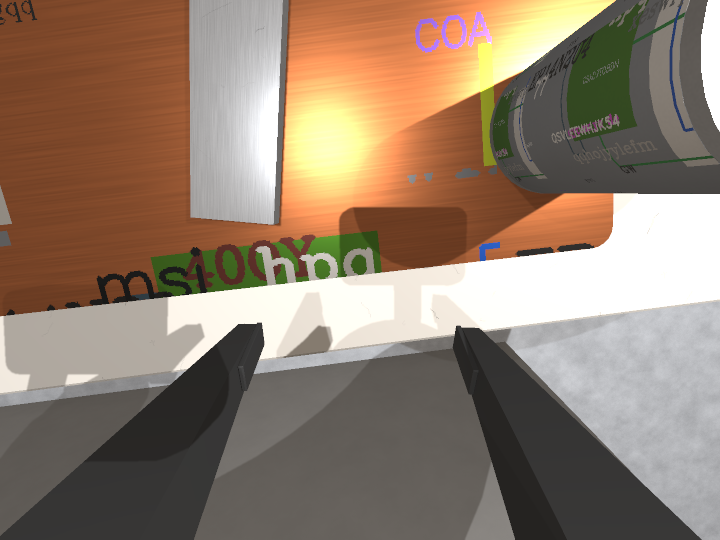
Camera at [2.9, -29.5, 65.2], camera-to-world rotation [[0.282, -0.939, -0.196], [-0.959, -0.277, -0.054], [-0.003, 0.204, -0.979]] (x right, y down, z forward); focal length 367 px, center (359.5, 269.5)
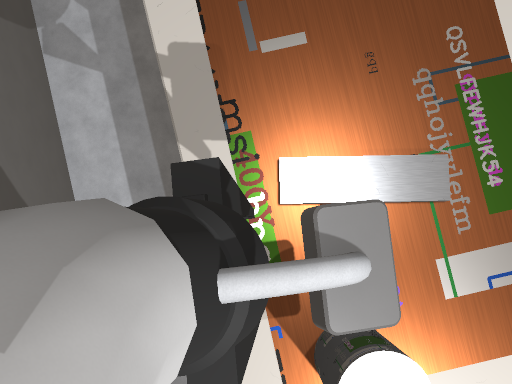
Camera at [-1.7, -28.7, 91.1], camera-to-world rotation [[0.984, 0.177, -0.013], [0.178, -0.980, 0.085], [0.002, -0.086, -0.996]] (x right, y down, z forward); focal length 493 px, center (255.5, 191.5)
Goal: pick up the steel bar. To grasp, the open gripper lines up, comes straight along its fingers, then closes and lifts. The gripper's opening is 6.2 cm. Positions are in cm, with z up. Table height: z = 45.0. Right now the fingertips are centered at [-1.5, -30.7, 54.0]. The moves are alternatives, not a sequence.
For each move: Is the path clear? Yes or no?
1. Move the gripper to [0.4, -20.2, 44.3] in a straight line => No
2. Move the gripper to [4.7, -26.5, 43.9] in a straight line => No
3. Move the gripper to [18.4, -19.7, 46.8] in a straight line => Yes
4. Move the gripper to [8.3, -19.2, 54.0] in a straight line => Yes
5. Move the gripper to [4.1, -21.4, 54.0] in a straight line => Yes
